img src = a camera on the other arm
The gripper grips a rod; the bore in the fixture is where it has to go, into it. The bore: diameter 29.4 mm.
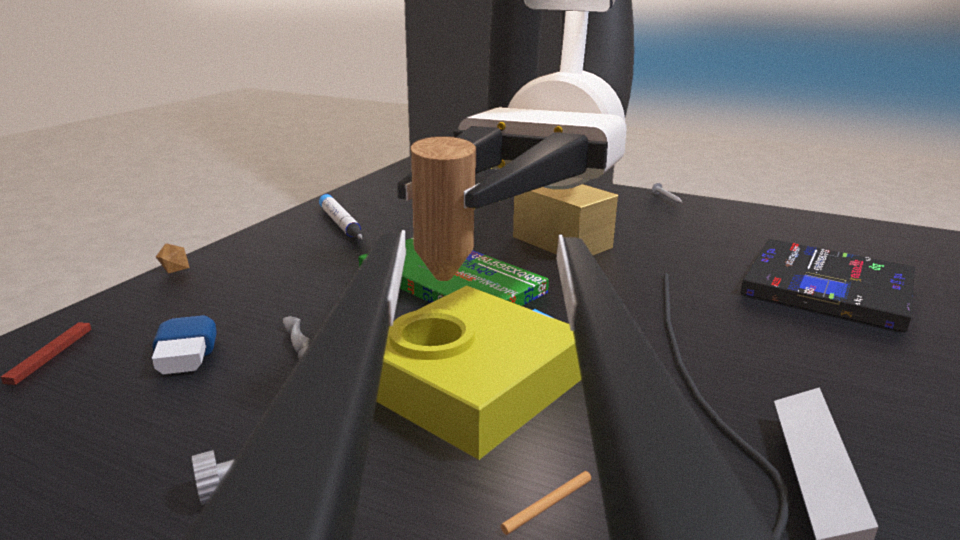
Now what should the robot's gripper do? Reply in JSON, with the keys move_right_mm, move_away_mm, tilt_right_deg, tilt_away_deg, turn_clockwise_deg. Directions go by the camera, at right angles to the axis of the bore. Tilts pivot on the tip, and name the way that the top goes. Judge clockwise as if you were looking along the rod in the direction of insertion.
{"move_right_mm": -6.1, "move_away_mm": 2.9, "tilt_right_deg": -1, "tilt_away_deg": 6, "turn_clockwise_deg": 0}

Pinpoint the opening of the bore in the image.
[432, 328]

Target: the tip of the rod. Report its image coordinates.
[443, 276]

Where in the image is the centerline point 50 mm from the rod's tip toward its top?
[443, 176]

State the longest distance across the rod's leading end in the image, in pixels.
17 px

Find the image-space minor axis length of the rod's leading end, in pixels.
9 px

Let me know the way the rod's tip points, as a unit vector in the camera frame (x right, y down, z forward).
[-0.03, 0.86, 0.51]

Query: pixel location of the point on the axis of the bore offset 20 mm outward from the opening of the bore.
[431, 291]

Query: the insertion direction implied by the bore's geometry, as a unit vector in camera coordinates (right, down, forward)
[-0.01, 0.91, 0.41]

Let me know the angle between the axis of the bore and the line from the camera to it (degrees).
61°

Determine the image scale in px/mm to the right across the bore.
2.1

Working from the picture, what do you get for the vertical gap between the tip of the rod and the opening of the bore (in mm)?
29 mm

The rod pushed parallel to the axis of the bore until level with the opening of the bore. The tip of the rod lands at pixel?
[444, 331]

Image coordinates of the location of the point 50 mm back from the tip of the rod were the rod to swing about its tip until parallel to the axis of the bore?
[442, 172]

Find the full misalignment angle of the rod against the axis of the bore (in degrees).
6°

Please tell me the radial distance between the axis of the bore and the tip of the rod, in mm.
7 mm
